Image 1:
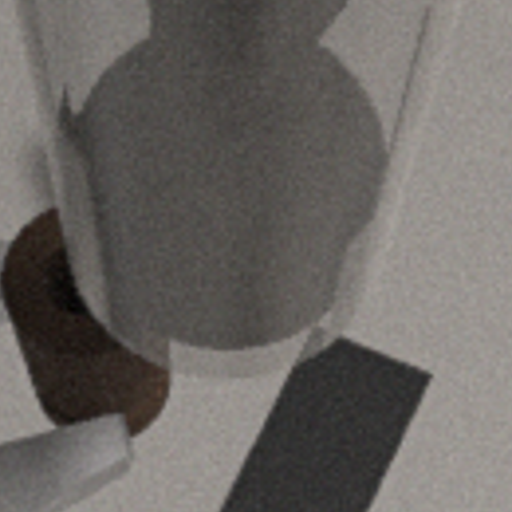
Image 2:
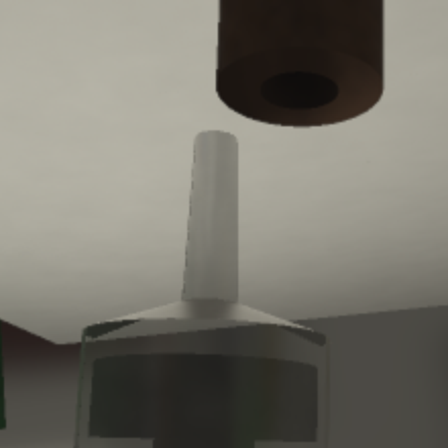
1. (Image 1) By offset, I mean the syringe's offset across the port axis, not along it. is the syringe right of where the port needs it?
yes
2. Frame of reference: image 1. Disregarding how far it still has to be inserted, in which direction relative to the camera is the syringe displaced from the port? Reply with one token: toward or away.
toward
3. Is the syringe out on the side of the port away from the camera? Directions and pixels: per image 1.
No
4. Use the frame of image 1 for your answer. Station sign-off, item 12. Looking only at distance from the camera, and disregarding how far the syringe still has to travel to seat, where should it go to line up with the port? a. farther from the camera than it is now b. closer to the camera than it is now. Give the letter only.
a
